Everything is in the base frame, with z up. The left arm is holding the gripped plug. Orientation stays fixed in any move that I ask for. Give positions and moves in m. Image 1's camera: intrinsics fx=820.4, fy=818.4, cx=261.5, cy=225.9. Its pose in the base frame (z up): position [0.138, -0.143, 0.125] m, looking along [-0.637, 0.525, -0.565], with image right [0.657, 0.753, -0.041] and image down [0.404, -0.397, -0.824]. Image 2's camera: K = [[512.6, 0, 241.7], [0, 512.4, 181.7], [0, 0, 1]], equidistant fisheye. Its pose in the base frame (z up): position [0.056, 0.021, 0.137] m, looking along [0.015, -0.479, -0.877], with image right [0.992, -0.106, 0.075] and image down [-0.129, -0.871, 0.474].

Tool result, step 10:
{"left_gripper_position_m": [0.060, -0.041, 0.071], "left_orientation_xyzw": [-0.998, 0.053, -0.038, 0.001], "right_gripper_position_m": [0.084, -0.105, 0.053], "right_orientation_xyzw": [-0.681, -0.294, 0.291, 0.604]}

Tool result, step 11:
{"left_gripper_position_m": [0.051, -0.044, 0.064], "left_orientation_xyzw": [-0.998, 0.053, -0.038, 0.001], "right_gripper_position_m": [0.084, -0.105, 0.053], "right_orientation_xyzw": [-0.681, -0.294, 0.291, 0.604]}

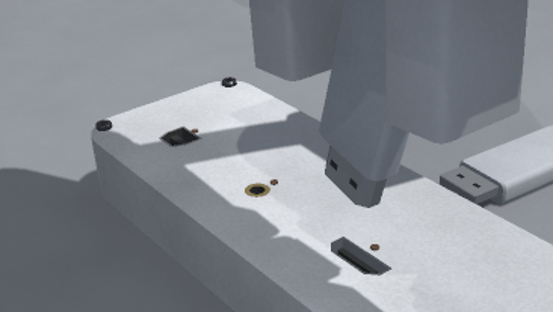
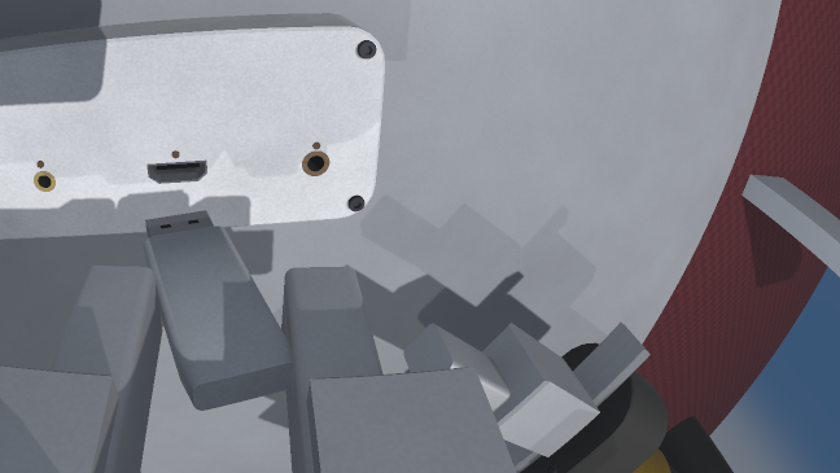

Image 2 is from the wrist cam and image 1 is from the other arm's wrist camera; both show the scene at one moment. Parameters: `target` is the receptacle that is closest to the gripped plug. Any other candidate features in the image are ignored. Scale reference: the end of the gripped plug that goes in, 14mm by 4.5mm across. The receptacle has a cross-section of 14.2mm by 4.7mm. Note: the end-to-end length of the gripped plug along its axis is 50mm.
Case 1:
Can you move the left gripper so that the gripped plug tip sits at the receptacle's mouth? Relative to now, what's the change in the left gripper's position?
[0.000, 0.003, -0.019]
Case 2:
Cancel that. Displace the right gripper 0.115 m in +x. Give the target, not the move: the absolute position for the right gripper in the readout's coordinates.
[0.199, -0.105, 0.053]
